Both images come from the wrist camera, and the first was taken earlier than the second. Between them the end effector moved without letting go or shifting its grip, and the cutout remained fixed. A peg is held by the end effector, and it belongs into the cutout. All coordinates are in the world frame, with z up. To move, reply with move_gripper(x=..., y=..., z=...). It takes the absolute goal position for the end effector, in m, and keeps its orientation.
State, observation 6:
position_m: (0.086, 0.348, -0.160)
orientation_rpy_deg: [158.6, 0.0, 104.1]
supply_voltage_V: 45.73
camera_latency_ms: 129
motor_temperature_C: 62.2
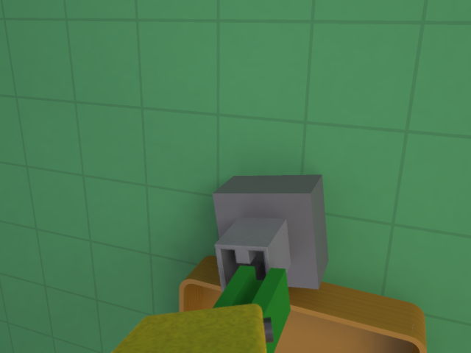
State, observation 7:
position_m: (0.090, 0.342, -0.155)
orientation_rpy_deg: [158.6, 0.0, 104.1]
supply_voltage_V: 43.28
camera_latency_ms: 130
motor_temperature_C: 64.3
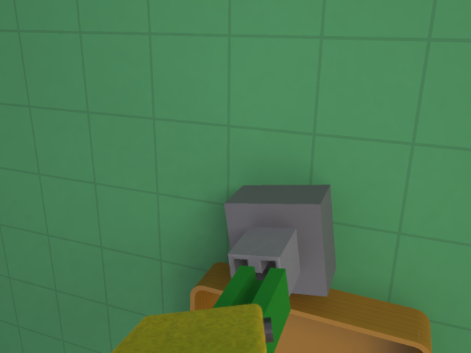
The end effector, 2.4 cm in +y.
move_gripper(x=0.090, y=0.366, z=-0.155)
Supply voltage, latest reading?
43.28 V
